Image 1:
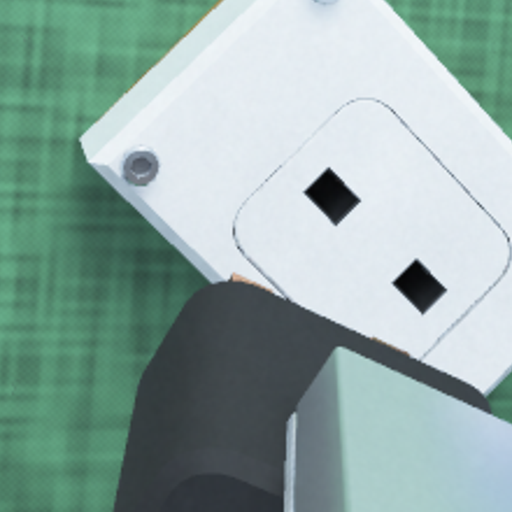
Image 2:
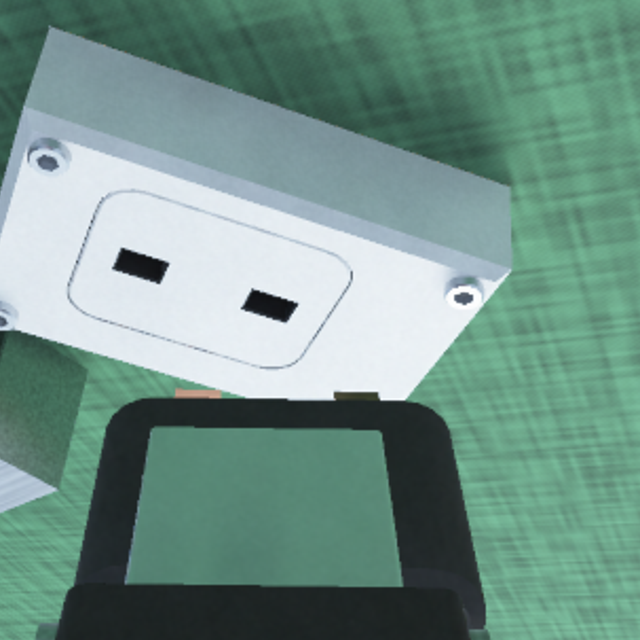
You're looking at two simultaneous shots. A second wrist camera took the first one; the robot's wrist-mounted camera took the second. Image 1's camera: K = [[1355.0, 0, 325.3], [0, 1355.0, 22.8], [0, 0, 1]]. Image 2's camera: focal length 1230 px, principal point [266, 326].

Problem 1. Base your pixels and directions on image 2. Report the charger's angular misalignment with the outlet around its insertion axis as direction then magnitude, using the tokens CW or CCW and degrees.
CCW 21

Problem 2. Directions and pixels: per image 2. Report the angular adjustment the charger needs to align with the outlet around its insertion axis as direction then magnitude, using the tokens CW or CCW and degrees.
CW 21

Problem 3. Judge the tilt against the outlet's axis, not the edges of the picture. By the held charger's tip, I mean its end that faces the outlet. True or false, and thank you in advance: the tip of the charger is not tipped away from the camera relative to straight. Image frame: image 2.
False

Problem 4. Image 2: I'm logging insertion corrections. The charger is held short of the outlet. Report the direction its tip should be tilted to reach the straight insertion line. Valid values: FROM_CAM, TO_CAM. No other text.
TO_CAM

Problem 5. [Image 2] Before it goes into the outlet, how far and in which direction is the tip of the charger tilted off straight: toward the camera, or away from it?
21° away from the camera

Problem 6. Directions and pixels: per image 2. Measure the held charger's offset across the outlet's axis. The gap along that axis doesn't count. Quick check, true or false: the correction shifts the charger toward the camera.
False

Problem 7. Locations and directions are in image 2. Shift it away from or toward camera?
Away

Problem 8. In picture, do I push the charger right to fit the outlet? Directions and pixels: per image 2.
No

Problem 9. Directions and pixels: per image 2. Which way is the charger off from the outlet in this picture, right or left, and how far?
Right, 13.0 mm

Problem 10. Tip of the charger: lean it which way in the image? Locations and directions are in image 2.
Right
